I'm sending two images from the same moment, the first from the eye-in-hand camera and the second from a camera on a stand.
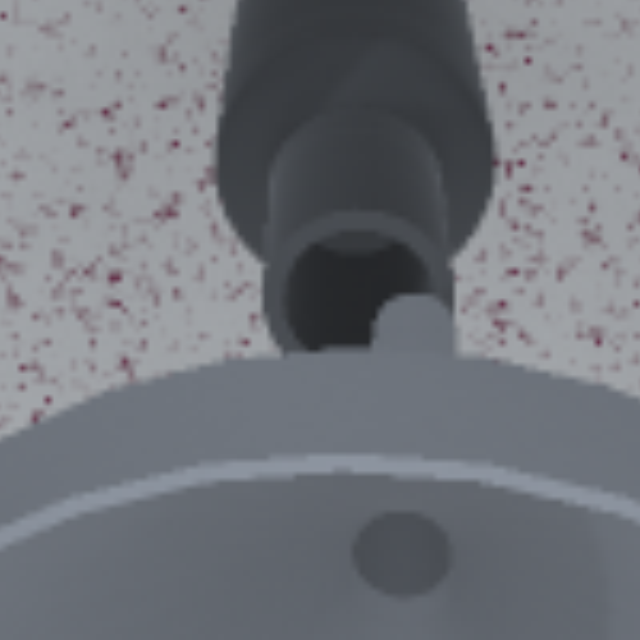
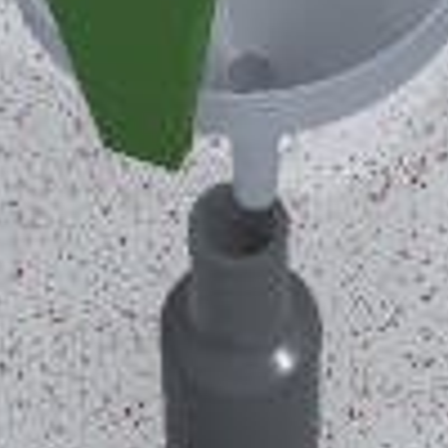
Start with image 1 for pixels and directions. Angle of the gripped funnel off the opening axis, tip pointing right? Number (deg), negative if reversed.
3
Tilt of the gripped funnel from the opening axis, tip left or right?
right
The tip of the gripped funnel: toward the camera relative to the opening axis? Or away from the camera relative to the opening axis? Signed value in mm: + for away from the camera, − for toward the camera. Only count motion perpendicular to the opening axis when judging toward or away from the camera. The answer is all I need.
1
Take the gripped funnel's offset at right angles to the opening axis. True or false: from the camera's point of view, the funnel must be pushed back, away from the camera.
False
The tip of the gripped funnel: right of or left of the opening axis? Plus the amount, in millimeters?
right, 4 mm
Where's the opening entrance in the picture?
[358, 300]
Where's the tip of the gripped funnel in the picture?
[415, 330]
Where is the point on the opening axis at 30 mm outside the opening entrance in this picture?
[363, 475]
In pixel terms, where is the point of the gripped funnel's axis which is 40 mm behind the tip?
[399, 593]
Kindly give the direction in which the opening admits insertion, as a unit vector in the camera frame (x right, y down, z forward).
[0.06, -0.35, 0.94]
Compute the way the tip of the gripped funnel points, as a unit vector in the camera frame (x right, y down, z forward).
[0.11, -0.35, 0.93]
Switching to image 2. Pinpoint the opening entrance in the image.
[238, 223]
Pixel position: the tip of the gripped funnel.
[255, 190]
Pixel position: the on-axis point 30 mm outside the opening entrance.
[237, 116]
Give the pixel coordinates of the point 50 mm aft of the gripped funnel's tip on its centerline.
[247, 18]
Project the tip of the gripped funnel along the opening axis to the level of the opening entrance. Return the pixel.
[255, 202]
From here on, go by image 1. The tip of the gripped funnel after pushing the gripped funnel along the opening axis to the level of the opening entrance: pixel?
[414, 312]
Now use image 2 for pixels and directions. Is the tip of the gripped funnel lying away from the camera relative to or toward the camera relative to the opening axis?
away
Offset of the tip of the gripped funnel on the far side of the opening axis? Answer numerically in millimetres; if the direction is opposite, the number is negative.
4
